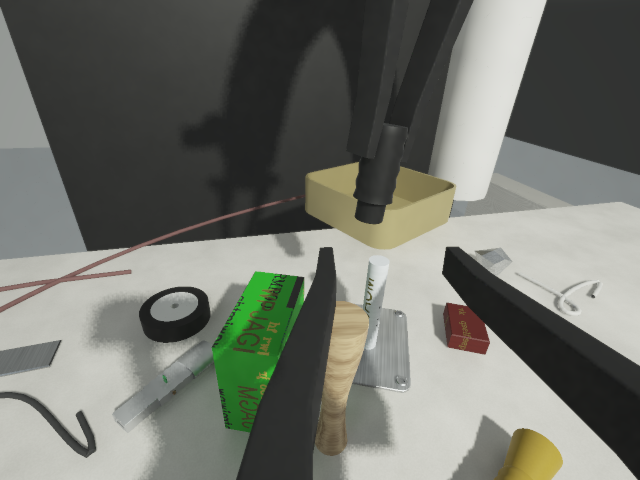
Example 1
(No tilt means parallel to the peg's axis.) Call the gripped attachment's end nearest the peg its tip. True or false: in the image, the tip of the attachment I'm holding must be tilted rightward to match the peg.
True
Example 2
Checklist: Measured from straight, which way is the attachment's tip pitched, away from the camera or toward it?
The tip is pitched 6° toward the camera.
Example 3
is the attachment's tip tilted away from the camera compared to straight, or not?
no
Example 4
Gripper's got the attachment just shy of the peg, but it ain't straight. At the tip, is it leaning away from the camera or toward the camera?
Toward
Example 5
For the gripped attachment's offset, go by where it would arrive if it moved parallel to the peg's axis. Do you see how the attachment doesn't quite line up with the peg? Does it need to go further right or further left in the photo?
It needs to go further right.
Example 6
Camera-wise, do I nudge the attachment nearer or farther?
nearer
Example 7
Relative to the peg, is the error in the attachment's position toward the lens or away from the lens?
Away from the lens
